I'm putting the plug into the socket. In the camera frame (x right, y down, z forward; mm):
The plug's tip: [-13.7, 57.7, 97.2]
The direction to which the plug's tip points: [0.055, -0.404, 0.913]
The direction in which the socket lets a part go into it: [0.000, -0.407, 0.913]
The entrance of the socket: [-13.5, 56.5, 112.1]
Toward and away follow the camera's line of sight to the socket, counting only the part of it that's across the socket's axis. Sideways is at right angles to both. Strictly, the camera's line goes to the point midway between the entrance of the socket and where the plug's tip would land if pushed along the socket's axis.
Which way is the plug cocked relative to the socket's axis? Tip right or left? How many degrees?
3° right
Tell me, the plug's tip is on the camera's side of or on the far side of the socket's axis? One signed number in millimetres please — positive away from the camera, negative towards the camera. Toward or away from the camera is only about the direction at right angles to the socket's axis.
-5
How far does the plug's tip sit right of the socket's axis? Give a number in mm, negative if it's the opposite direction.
-1
